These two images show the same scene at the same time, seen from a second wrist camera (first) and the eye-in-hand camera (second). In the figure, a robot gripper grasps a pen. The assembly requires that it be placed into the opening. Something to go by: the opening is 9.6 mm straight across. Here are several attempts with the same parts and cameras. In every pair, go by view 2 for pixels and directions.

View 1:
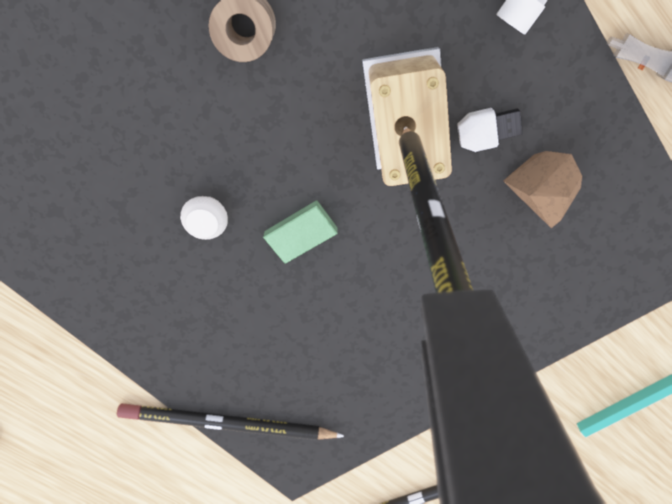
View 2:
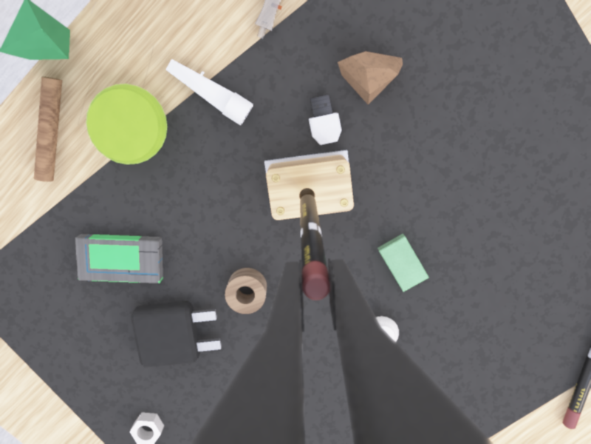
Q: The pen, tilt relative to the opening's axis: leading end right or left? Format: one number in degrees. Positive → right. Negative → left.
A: 0

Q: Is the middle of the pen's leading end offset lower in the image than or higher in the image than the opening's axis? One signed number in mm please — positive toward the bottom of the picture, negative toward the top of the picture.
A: 0.0

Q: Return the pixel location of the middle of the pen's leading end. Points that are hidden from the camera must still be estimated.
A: (307, 196)

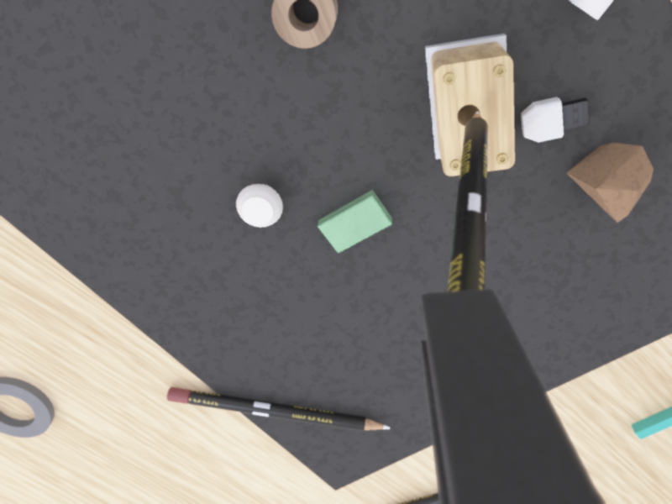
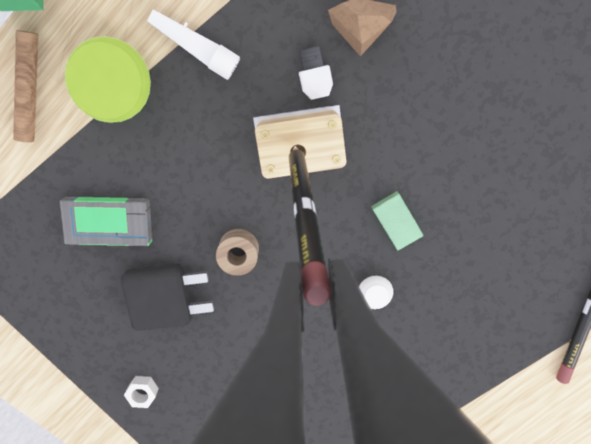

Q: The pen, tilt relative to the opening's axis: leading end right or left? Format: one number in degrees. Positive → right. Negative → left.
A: -2

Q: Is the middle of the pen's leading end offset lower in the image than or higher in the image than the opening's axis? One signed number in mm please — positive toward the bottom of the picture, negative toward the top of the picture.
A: -3.4

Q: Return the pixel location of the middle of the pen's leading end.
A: (295, 147)

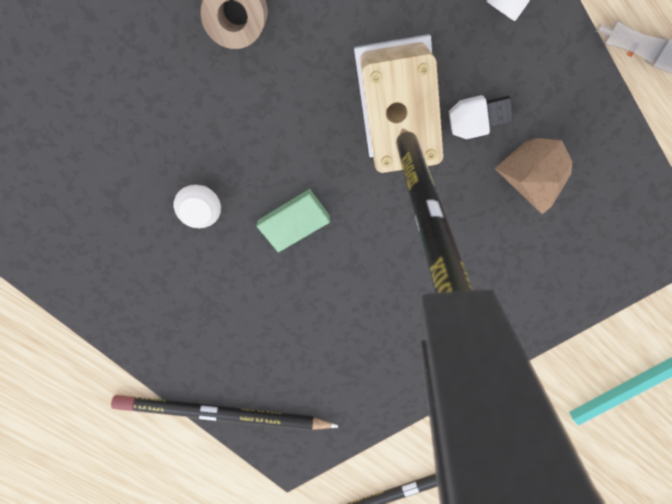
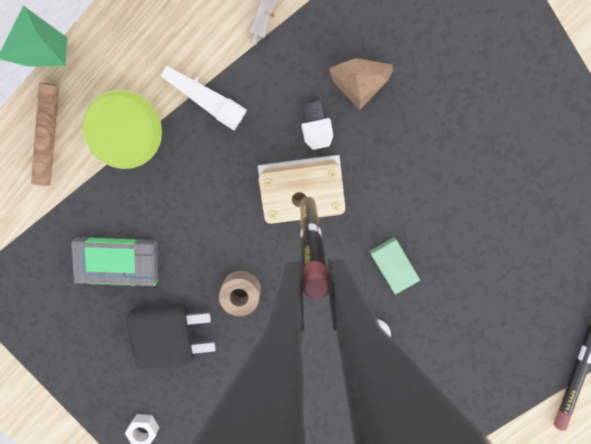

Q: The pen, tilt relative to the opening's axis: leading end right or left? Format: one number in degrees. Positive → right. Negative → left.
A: 0

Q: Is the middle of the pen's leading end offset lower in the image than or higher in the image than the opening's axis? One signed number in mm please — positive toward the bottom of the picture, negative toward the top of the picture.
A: -2.0

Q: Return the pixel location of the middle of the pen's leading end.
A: (307, 198)
